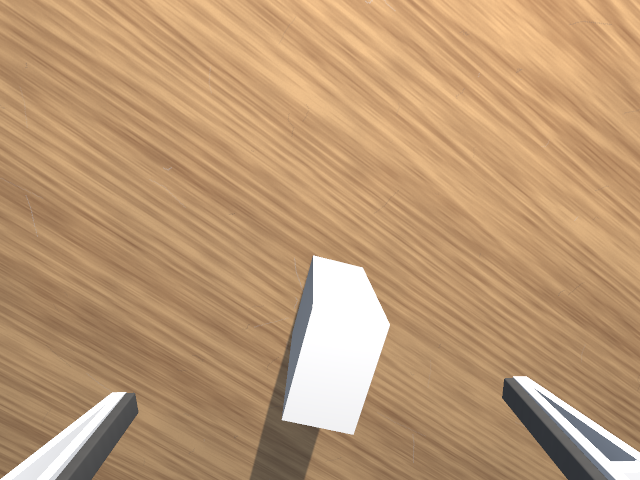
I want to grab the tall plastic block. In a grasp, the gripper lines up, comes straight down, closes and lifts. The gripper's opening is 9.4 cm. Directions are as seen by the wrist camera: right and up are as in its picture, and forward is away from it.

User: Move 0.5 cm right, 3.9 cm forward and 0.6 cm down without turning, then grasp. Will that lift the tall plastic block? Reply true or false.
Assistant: false
